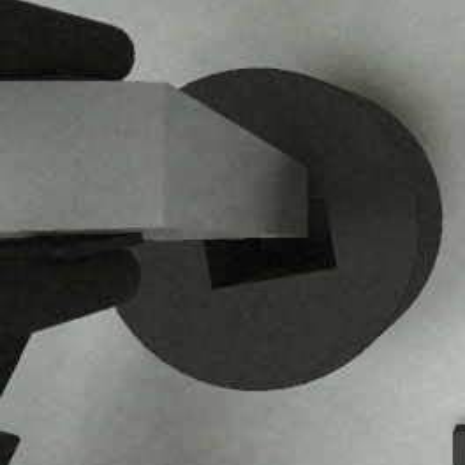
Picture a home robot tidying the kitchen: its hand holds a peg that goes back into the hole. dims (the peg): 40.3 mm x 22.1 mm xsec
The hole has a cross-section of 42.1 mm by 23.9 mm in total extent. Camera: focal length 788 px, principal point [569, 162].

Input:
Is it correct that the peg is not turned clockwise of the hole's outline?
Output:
No

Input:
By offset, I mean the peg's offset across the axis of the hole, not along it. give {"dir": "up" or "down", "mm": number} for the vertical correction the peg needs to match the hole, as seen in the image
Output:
{"dir": "down", "mm": 14.5}

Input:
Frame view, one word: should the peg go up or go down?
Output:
down

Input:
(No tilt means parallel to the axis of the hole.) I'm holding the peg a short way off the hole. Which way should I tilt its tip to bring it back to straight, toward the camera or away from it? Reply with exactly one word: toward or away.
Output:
toward

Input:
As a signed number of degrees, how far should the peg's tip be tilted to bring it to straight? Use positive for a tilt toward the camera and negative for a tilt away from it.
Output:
+10°

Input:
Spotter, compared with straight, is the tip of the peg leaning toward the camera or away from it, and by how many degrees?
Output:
Away from the camera, 10°

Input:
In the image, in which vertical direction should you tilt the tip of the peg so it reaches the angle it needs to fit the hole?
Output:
Up
